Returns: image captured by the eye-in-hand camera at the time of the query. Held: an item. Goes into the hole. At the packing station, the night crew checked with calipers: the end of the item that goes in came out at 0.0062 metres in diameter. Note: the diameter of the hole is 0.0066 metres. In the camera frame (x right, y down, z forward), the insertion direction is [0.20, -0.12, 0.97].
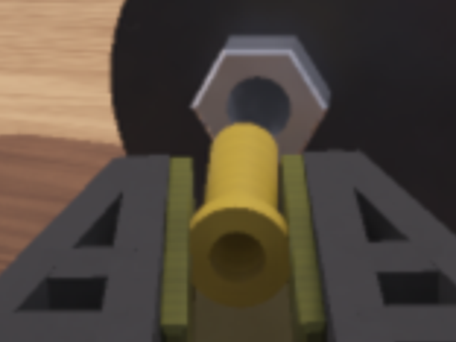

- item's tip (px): [244, 155]
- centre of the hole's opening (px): [258, 108]
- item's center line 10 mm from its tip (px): [241, 202]
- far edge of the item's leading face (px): [233, 184]
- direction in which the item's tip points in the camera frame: [0.11, -0.19, 0.98]
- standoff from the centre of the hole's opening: 12 mm
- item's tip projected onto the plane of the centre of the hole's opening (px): [258, 117]
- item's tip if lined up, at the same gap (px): [245, 145]
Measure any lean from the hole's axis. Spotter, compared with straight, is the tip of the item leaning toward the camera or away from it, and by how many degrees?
Toward the camera, 2°
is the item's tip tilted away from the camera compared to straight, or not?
no
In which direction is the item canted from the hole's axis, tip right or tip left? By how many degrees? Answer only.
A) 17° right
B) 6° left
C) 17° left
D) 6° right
B
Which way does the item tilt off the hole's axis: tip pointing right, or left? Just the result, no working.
left
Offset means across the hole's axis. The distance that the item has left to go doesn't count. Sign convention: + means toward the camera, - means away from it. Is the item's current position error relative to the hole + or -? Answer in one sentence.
The error is -.
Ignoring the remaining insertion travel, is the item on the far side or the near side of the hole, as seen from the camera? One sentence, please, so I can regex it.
It is on the far side.
